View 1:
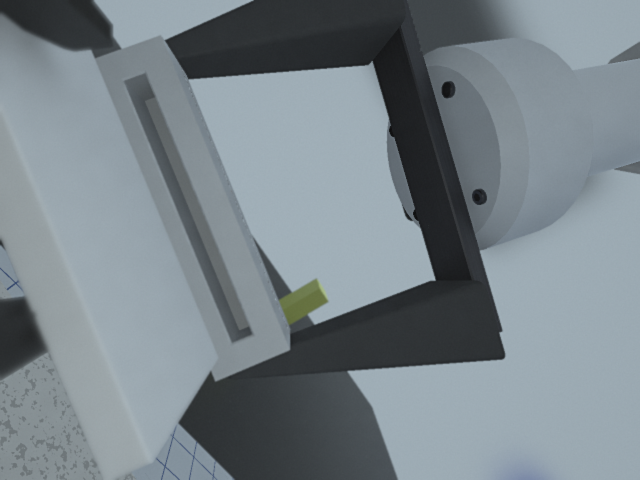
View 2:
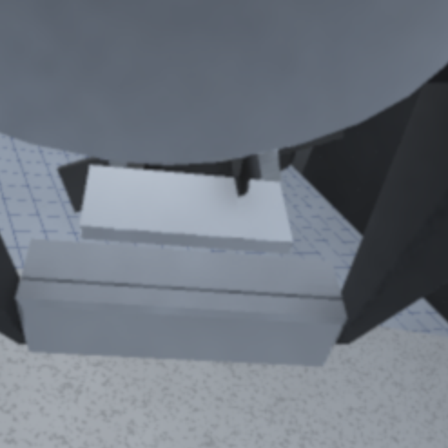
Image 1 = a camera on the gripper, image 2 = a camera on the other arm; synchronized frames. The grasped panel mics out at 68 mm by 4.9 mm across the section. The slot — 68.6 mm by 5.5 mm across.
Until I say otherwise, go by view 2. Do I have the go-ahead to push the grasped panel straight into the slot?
Not yet. Shift the grasped panel 1.9 mm left and 3.4 mm to the near side. Then guide it straight in.
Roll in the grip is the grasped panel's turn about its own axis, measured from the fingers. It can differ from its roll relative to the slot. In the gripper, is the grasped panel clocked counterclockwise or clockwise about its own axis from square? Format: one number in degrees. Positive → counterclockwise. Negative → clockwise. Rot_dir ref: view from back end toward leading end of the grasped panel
21.6
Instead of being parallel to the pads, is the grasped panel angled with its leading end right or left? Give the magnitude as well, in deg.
0.3° left
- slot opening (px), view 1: (188, 209)
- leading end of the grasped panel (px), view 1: (136, 194)
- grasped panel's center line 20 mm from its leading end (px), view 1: (77, 176)
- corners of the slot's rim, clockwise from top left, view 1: (122, 80), (144, 72), (252, 334), (231, 343)
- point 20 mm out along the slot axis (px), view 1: (160, 200)
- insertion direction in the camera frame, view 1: [-0.07, 0.00, 1.00]
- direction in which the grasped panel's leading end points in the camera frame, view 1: [-0.07, 0.00, 1.00]
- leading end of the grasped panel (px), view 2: (187, 240)
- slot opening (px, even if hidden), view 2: (182, 277)
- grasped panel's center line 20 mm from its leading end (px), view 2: (186, 204)
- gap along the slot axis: 21.7 mm
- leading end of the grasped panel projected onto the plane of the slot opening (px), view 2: (189, 286)
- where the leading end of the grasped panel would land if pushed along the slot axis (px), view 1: (172, 205)
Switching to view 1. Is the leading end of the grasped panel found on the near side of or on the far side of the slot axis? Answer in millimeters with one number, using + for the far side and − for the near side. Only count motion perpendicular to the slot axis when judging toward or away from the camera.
3.9
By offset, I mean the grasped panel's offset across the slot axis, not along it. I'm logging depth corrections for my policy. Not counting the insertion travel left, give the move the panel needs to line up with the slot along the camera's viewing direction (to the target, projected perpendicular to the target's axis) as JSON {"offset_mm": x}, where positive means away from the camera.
{"offset_mm": -3.9}
